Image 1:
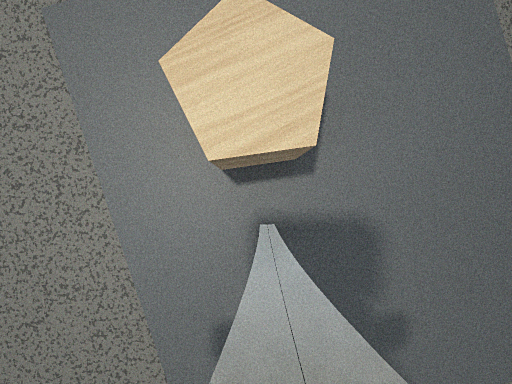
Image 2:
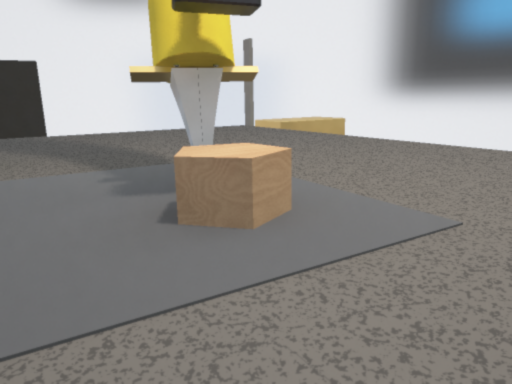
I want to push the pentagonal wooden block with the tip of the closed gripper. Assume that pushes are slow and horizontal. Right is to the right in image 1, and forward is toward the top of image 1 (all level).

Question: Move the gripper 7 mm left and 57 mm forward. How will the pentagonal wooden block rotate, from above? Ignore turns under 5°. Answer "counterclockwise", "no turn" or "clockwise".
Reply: no turn

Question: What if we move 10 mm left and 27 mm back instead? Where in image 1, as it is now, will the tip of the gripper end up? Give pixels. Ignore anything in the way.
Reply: (250, 276)

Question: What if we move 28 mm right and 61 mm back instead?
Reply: (311, 328)

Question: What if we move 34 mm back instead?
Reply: (266, 286)
